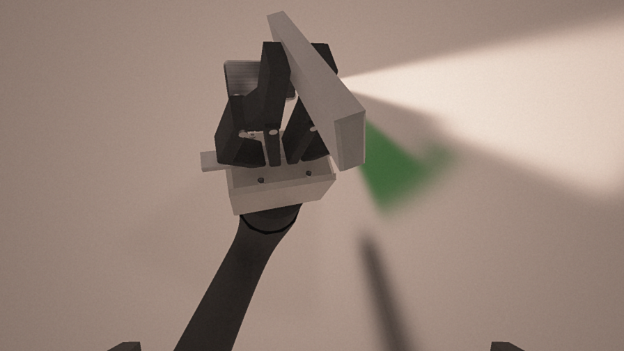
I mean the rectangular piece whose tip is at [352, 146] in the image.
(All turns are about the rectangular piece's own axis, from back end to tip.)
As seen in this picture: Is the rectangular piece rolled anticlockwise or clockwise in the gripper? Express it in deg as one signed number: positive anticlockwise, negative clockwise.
17.2
